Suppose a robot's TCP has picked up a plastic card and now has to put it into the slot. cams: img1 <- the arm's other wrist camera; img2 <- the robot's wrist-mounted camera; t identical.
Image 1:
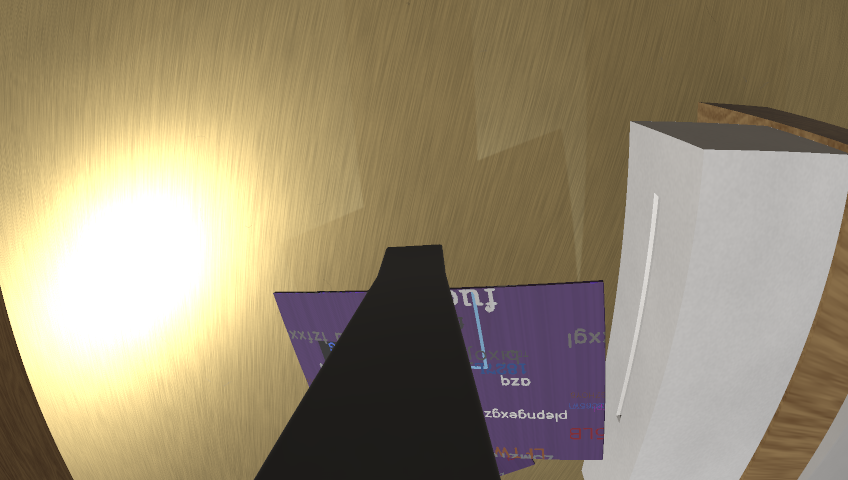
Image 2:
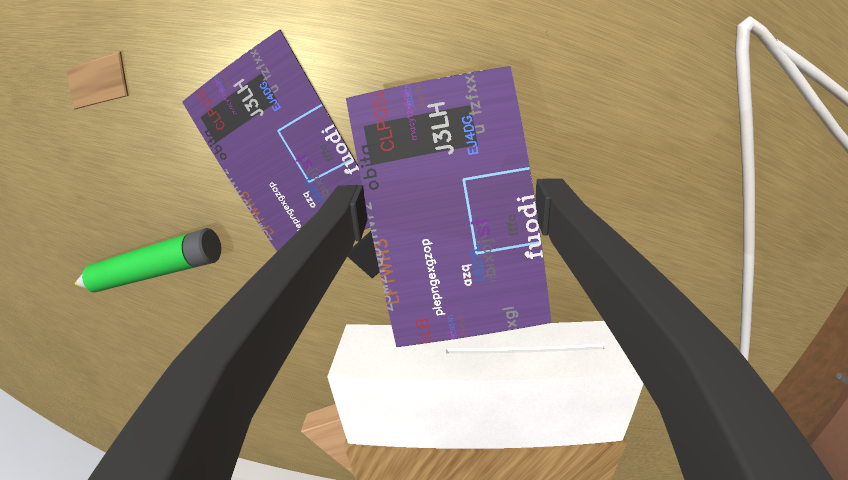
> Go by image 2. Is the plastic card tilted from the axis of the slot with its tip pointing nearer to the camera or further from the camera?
Nearer
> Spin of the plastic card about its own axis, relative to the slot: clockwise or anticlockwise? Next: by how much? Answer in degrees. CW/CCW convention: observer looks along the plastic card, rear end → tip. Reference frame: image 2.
Anticlockwise, 3°
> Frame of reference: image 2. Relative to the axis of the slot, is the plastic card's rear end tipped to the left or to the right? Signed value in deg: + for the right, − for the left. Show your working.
Tip at (473, 336)
50 mm back along its center line: (448, 190)
If it were straight, that would be at (471, 199)
The difference has a component of 28.0 px to the left
At about 3.3 px/mm, that's 28.0 / 3.3 = 8.5 mm
Its rear end leans asin(8.5 / 50) = 10° that way, so its tip points to the right
Answer: -10
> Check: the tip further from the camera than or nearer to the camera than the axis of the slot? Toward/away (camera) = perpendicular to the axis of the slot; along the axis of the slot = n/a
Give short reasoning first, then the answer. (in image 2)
Image 2: tip at (473, 336), slot at (527, 349)
Image 1: tip at (605, 383), slot at (639, 324)
Let g be the gap along the axis, d the offset away from image 2's camera, and s the offset to the right in image 2
s ≈ -18.7 mm
In image 2 it looks 3.1 mm out along the axis: 0.74 g + 0.67 d + 0.06 s = 3.1
In image 1 it looks 13.0 mm across the axis (down is positive): -0.65 d - 0.76 s = 13.0
Solving: g = 4.0 mm, d = 1.9 mm
Answer: Further
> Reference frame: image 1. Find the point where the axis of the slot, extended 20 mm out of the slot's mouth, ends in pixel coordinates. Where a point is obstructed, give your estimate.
(547, 334)
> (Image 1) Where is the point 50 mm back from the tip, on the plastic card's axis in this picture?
(410, 380)
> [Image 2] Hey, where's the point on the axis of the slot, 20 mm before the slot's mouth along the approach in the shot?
(531, 302)
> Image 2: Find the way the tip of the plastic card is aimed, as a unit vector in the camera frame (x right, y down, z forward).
[0.18, 0.97, 0.15]
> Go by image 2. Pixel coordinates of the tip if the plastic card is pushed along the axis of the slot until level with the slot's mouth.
(473, 344)
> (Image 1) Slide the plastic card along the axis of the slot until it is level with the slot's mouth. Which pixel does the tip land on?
(620, 381)
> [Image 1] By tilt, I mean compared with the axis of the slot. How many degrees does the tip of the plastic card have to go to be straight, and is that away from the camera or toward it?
19°, away from the camera
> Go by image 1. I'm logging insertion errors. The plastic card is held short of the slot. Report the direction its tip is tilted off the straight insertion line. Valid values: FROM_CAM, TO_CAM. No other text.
TO_CAM
